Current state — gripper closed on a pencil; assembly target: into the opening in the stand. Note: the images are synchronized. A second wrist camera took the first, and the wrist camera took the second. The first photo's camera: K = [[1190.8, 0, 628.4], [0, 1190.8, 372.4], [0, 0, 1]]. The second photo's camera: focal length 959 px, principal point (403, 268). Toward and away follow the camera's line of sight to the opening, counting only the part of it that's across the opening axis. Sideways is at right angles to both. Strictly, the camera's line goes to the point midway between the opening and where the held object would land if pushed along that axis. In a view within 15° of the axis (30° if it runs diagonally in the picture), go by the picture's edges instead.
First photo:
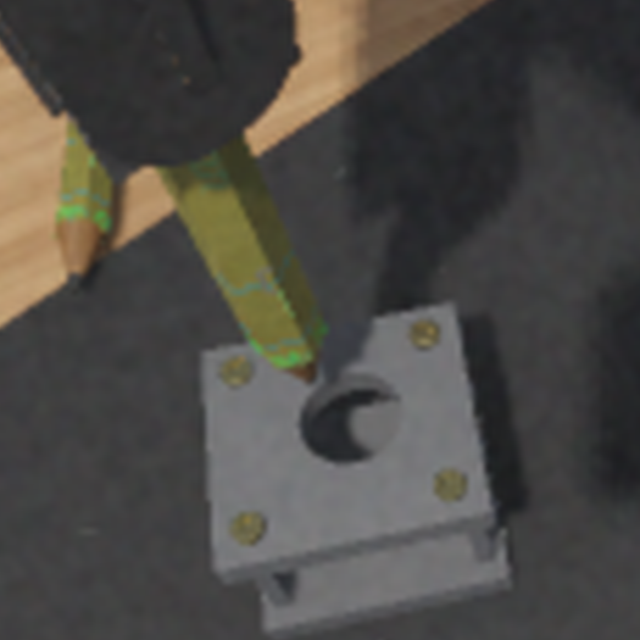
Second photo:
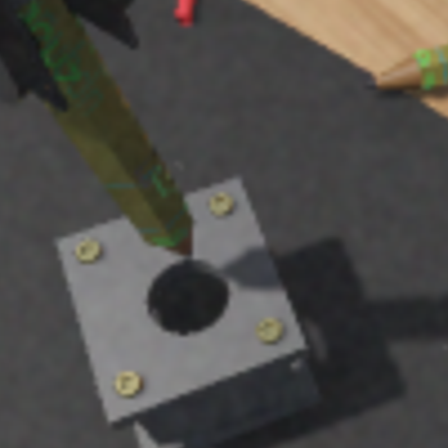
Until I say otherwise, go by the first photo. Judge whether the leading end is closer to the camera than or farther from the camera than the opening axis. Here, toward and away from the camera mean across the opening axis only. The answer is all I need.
Farther
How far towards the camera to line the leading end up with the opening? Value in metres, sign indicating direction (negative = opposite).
+0.004
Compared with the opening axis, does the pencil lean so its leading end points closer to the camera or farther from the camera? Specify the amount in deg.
Farther, 4 degrees
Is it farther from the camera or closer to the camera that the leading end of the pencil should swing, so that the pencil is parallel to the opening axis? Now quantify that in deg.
Closer, 4 degrees
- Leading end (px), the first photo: (311, 382)
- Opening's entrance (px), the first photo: (351, 417)
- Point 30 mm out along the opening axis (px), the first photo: (304, 313)
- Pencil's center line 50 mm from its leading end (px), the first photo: (219, 192)
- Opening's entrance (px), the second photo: (188, 296)
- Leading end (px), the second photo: (188, 256)
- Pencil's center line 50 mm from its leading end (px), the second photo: (94, 112)
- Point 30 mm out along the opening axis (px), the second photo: (150, 221)
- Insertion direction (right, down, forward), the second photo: [0.01, 0.45, 0.89]
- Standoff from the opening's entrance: 0.008 m
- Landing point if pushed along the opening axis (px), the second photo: (196, 274)
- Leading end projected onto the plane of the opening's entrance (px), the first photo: (323, 406)
